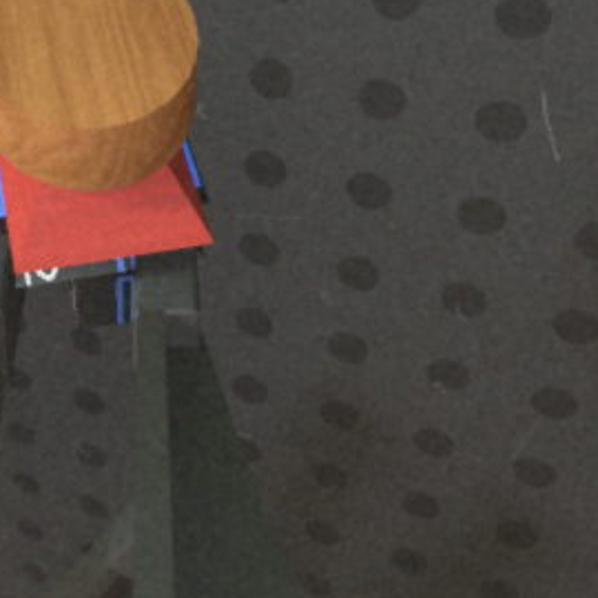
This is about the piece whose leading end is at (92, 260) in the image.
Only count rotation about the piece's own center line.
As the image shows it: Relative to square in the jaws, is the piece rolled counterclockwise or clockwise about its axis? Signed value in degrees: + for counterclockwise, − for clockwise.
12
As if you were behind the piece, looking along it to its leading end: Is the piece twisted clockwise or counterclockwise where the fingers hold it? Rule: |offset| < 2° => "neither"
counterclockwise
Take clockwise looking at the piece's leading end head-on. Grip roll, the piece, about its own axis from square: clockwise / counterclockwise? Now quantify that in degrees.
12° clockwise
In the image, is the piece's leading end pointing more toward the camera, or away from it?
away
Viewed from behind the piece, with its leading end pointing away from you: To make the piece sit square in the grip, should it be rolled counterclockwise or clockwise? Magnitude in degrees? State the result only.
12° clockwise
